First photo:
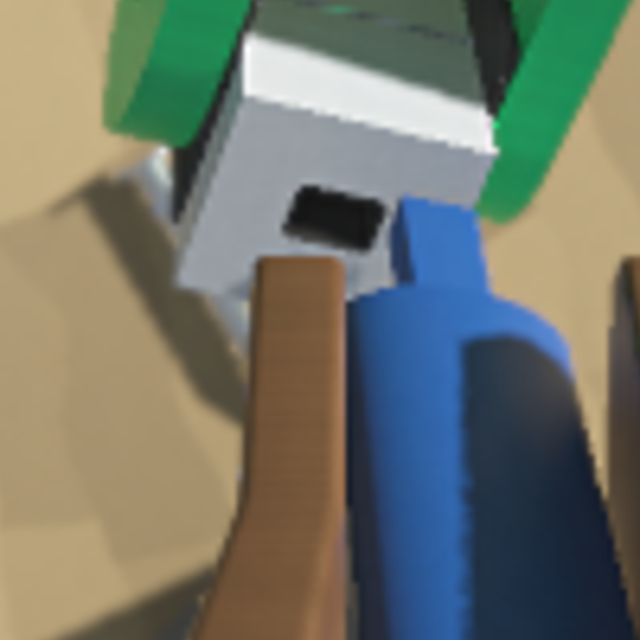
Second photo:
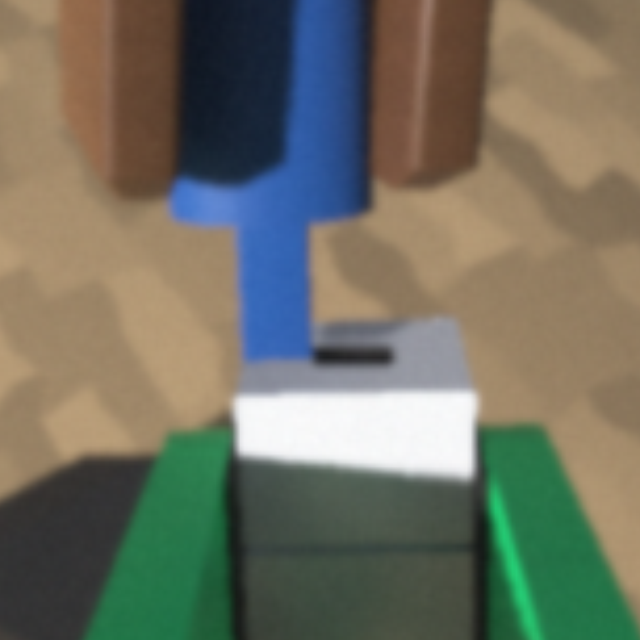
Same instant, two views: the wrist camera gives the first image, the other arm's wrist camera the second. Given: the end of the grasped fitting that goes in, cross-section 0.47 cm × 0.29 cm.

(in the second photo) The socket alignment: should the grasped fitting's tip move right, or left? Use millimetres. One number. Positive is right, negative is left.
5.1

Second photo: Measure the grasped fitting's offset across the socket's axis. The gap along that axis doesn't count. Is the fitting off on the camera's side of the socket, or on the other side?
the camera's side

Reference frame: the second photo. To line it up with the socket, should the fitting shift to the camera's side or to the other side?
the other side

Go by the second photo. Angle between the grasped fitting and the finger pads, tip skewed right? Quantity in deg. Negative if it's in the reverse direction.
4

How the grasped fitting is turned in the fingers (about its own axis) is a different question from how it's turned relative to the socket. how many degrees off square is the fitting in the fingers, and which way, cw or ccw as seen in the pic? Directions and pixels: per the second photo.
16° cw

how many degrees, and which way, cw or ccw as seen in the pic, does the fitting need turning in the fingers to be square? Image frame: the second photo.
16° ccw

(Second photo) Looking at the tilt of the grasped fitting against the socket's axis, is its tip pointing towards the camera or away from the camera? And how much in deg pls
0°
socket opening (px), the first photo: (334, 219)
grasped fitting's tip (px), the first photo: (431, 221)
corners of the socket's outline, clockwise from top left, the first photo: (300, 184), (387, 205), (368, 254), (281, 234)
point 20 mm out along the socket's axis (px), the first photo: (361, 485)
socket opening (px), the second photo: (353, 355)
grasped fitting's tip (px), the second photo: (278, 352)
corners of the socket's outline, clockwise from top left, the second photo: (315, 346), (391, 344), (393, 364), (314, 365)
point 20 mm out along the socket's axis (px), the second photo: (347, 65)
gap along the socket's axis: 1.2 mm
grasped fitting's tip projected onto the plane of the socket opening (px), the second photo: (278, 369)
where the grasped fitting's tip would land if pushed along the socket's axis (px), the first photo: (429, 208)
